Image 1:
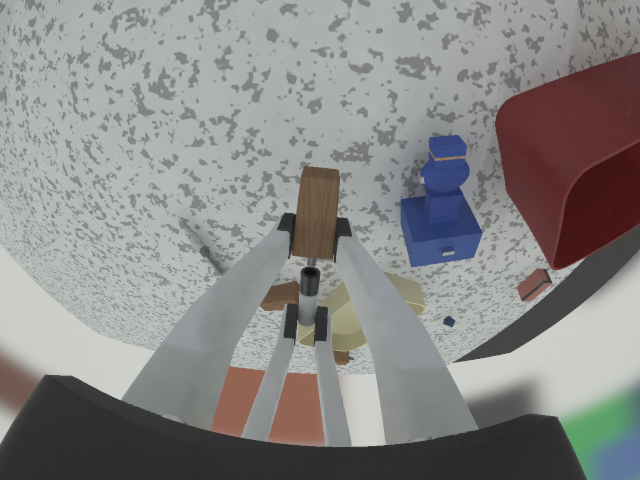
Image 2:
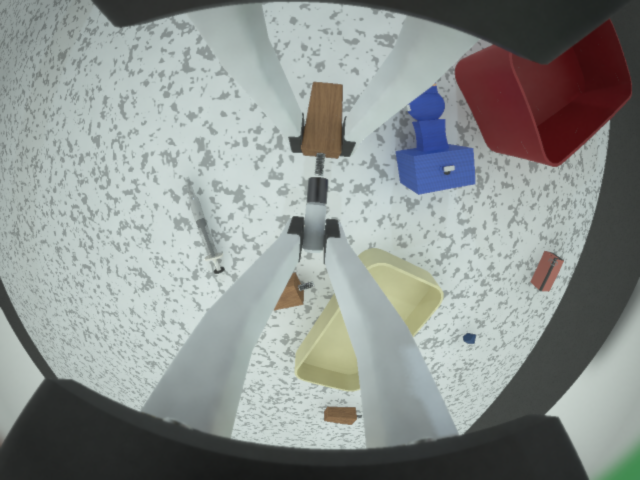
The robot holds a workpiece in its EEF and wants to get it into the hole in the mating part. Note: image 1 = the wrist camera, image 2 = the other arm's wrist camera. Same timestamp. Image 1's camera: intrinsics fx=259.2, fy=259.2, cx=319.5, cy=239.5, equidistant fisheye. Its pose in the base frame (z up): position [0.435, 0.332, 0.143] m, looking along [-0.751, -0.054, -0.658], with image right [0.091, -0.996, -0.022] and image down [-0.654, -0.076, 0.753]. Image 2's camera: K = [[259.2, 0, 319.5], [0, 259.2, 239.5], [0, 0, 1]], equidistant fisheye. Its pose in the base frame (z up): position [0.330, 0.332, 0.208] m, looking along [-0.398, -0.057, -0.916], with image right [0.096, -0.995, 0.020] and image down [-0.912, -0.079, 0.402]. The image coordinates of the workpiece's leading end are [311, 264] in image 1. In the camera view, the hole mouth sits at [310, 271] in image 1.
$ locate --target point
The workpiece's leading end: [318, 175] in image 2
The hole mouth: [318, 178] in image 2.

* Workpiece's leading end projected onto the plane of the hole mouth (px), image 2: [318, 180]

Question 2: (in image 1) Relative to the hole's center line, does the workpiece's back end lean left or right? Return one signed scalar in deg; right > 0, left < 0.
1

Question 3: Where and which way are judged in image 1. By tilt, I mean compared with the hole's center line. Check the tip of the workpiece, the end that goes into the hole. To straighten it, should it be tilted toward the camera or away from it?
Toward the camera

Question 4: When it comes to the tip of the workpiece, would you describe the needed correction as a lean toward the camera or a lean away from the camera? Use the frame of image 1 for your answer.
Toward

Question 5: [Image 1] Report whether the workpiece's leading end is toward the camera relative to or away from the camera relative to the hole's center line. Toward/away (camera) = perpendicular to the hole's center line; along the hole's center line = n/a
Away

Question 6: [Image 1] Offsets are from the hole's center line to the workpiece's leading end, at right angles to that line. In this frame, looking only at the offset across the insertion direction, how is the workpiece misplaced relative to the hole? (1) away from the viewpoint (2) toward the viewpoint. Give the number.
1
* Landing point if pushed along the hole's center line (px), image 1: [310, 268]
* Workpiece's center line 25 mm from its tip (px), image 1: [314, 229]
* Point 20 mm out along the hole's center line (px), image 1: [313, 242]
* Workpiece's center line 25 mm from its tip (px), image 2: [322, 136]
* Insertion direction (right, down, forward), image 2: [-0.08, 1.00, 0.03]
